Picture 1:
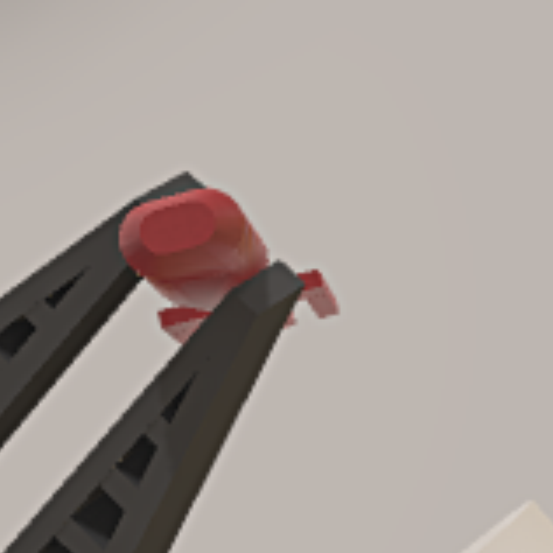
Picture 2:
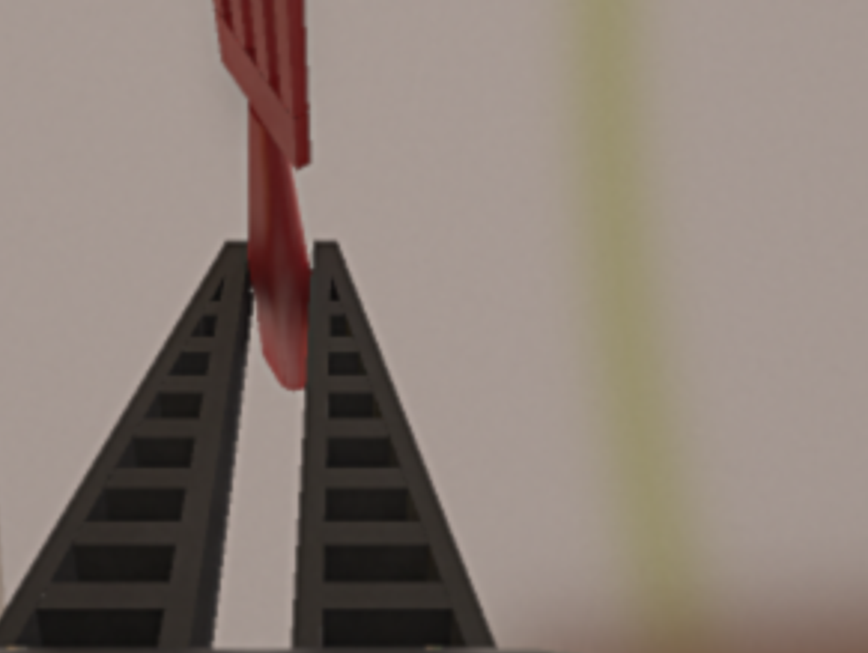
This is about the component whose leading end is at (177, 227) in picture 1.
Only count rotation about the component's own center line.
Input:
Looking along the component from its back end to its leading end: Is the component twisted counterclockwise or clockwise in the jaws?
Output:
Counterclockwise
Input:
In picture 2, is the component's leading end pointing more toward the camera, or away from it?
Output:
Away
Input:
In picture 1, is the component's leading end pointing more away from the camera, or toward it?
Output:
Toward
